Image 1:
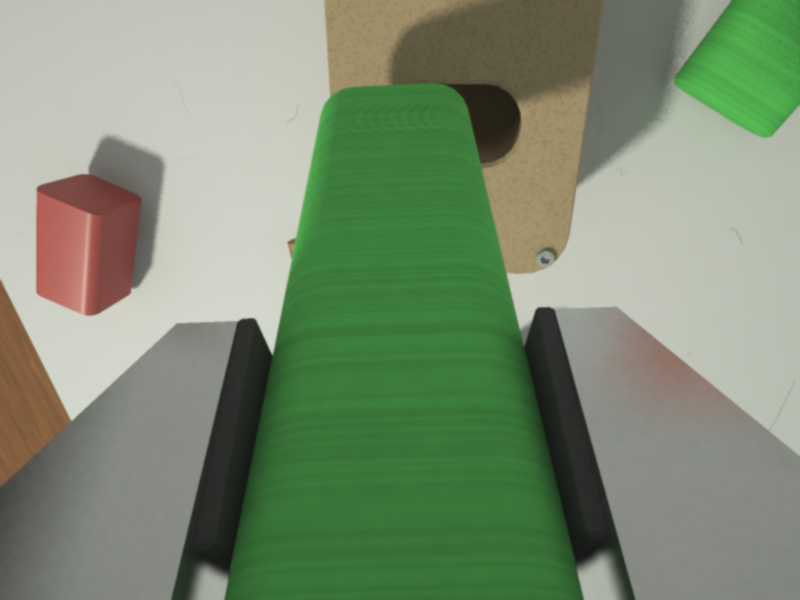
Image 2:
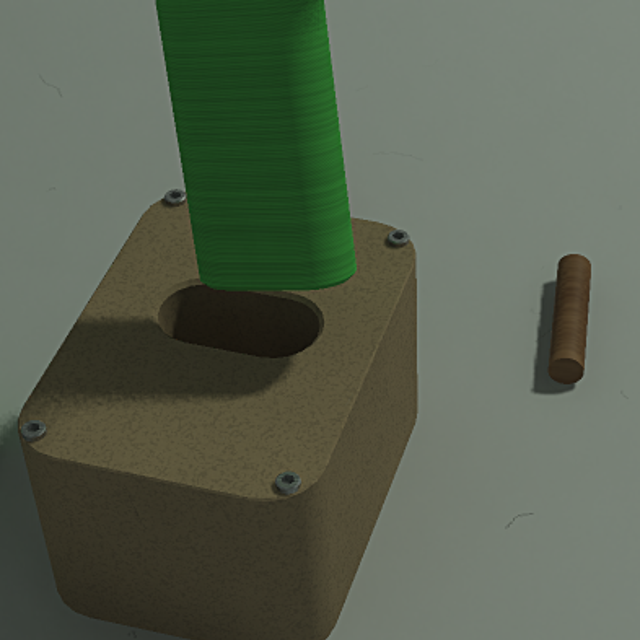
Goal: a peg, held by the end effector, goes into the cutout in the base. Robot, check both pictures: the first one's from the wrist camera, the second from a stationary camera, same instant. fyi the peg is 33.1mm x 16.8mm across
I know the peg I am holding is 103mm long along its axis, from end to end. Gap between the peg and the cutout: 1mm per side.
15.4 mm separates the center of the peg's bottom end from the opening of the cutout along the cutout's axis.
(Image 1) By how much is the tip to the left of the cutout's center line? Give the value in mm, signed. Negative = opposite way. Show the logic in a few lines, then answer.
Tip at (394,119), cutout at (449,124)
Gap along the axis ≈ 15.4 mm
Pushed straight in, it lands at (406,113)
Its miss has a component of 43.0 px to the left
Scale that way ≈ 3.94 px/mm
Offset = 43.0 / 3.94 = 10.9 mm
So: +10.9

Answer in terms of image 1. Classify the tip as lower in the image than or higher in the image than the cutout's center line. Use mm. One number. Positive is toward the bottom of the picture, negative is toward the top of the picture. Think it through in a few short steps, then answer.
Tip at (394,119), cutout at (449,124)
Gap along the axis ≈ 15.4 mm
Pushed straight in, it lands at (406,113)
Its miss has a component of 10.7 px toward the top of the picture
Scale that way ≈ 4.21 px/mm
Offset = 10.7 / 4.21 = 2.5 mm
So: -2.5

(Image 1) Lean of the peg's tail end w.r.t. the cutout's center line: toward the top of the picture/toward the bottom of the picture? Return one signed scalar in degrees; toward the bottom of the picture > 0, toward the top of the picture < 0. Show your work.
Tip at (394,119)
50 mm back along its center line: (396,271)
If it were straight, that would be at (318,159)
The difference has a component of 115.4 px toward the bottom of the picture
At about 6.6 px/mm, that's 115.4 / 6.6 = 17.5 mm
Its tail end leans asin(17.5 / 50) = 20° that way, so its tip points toward the top of the picture
So: +20

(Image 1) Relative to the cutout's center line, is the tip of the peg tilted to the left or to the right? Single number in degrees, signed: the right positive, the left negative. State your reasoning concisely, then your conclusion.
Tip at (394,119)
50 mm back along its center line: (396,271)
If it were straight, that would be at (318,159)
The difference has a component of 66.2 px to the right
At about 6.58 px/mm, that's 66.2 / 6.58 = 10.1 mm
Its tail end leans asin(10.1 / 50) = 12° that way, so its tip points to the left
So: -12

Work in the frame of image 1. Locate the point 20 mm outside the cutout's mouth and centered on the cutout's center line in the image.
(439,135)

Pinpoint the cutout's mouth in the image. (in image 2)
(238,317)

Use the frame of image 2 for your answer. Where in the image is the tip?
(278,278)

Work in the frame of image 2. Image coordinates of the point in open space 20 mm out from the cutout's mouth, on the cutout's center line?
(230,244)

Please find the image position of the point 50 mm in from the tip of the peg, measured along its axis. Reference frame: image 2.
(243,31)

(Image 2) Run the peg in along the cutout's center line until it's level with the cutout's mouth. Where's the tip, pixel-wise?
(283,334)

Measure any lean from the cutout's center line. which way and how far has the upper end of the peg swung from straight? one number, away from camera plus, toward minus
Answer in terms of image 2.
+24°
